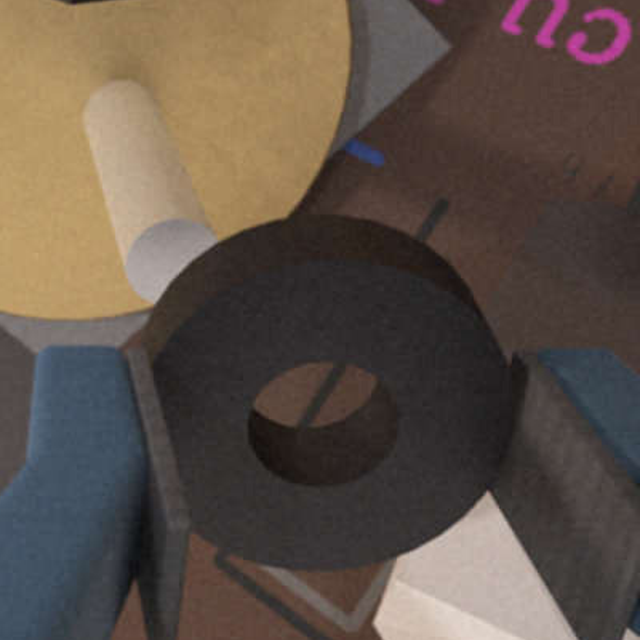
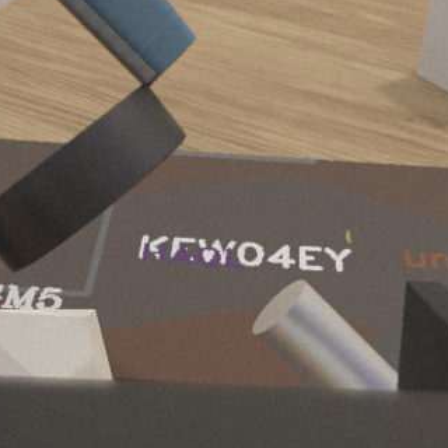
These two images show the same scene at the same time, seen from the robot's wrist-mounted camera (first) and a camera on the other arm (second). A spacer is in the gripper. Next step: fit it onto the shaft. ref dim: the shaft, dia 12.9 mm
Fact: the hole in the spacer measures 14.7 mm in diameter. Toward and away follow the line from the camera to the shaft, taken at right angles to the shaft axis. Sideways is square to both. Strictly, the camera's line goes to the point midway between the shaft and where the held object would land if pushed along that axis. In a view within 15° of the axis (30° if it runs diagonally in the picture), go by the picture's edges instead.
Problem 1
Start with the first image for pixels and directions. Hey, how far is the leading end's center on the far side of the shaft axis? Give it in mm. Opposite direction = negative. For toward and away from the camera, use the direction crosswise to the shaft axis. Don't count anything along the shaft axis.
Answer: 0

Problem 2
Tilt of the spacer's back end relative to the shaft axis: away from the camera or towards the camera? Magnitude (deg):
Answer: towards, 3 degrees

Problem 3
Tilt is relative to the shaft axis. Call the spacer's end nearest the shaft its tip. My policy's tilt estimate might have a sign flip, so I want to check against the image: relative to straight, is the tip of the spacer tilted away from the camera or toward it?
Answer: The tip is tilted away from the camera.

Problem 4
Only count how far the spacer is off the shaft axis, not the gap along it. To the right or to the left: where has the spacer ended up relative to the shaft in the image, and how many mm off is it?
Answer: To the right, 10 mm

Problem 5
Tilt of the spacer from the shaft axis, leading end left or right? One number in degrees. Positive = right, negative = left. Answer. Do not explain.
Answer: 6

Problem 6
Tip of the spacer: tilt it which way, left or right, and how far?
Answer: 6° to the left
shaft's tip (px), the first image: [174, 263]
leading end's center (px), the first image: [308, 369]
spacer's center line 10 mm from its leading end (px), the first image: [321, 419]
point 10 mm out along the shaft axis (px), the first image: [186, 298]
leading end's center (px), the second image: [100, 202]
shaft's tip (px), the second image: [278, 306]
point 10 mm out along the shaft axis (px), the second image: [238, 267]
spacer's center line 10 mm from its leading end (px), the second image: [62, 155]
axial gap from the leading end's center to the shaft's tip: 35 mm
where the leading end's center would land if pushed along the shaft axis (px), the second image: [249, 347]
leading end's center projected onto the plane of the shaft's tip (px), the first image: [241, 232]
